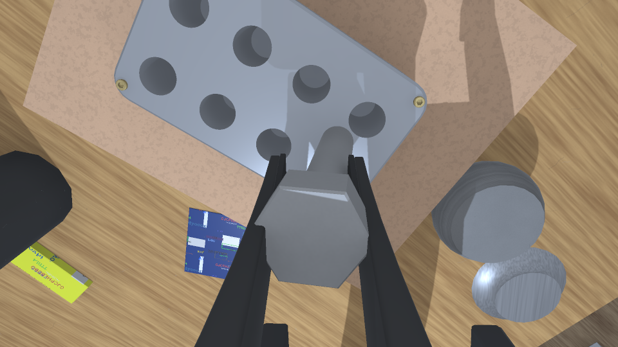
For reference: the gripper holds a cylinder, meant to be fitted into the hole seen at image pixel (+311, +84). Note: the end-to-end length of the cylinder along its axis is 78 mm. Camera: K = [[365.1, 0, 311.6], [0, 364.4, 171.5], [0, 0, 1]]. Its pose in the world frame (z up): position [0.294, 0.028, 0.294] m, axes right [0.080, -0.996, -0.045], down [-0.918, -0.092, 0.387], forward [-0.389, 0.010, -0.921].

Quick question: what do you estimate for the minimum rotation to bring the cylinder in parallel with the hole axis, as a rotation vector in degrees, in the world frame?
[6, -2, 0]
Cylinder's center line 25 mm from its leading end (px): (331, 161)
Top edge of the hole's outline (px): (311, 64)
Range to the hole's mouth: 15.5 cm
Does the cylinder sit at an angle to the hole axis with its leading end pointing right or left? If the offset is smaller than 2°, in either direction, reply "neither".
Right
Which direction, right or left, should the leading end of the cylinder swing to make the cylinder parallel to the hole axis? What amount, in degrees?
5° left
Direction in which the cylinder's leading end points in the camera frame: [0.14, -0.35, 0.93]
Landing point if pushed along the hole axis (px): (336, 135)
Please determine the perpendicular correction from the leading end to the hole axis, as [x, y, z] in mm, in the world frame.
[20.8, 12.7, 0.0]
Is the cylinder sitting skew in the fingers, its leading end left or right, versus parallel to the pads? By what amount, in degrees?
7° right
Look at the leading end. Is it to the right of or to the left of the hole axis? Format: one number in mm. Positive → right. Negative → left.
11.0
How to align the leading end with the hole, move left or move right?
Left
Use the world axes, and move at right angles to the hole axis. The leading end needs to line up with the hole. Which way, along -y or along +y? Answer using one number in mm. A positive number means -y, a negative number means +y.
-12.7
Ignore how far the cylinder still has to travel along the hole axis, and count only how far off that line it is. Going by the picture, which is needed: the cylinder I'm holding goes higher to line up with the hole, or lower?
higher
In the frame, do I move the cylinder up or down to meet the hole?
up
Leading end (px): (337, 141)
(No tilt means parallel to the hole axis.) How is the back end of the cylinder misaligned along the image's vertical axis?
Tilted up
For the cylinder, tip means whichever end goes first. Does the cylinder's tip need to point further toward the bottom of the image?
No
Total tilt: 6°
